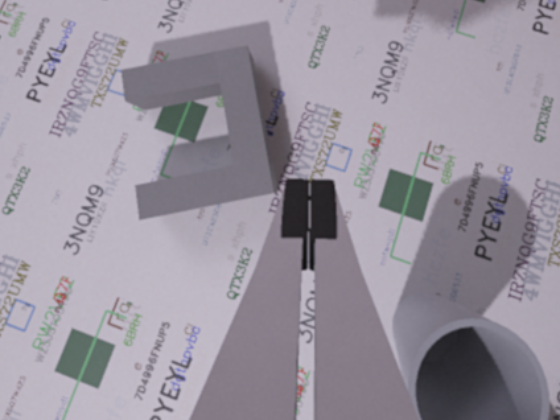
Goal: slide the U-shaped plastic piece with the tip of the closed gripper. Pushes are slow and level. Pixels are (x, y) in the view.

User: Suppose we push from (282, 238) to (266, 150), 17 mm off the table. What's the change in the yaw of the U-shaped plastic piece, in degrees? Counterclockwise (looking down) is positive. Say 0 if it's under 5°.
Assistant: 15
